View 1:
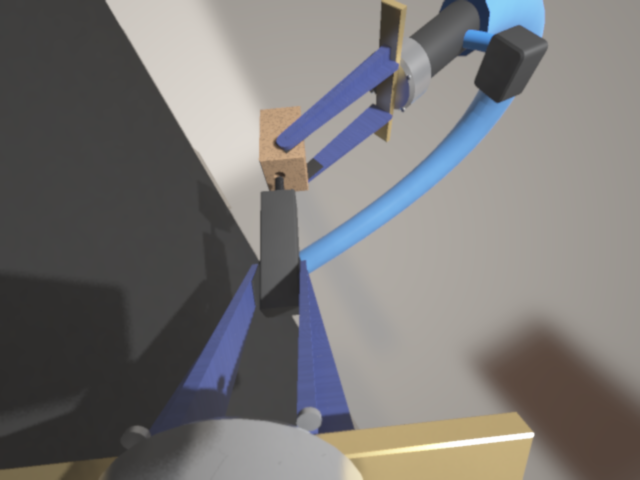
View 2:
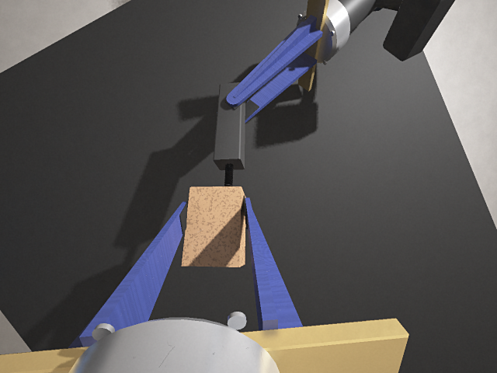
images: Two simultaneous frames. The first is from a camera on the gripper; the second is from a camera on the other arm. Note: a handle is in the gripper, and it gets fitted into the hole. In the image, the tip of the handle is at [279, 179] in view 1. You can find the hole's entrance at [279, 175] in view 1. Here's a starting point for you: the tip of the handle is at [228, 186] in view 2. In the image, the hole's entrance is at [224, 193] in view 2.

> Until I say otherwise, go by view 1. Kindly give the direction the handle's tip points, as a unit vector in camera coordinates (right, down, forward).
[-0.09, -0.88, 0.47]
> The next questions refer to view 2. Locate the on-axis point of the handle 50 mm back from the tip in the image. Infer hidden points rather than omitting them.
[230, 139]
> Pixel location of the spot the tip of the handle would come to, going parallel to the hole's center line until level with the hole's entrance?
[228, 193]
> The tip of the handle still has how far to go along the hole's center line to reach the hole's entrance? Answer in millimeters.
7 mm
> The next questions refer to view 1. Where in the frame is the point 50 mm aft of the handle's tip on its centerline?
[280, 231]
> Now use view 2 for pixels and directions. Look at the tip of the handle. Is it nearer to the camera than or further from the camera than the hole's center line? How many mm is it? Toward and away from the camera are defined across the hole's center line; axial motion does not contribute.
nearer, 1 mm
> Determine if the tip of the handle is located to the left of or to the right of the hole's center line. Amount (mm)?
right, 4 mm
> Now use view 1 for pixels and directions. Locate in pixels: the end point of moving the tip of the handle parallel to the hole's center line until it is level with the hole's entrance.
[279, 172]
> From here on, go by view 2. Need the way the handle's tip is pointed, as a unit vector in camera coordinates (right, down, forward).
[-0.02, 0.95, -0.30]
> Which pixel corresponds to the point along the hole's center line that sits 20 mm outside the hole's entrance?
[225, 173]
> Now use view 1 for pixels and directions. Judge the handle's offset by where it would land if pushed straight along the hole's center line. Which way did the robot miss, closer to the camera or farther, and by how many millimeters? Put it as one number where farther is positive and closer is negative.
-4 mm
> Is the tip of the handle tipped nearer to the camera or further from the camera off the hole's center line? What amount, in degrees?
0°
